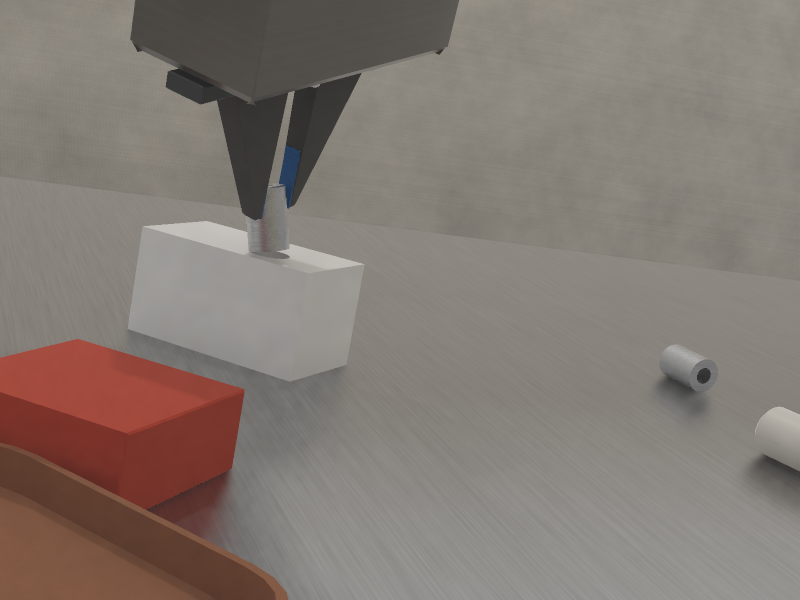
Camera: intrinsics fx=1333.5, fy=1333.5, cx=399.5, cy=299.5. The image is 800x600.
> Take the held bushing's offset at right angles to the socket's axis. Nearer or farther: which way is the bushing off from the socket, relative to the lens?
Nearer

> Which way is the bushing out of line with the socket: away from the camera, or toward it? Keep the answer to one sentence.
It is out of line toward the camera.

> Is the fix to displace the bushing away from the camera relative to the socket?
Yes

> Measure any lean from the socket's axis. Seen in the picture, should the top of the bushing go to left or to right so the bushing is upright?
right

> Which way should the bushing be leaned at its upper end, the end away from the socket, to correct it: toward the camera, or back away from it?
Toward the camera

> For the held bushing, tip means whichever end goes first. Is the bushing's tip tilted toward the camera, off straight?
Yes.
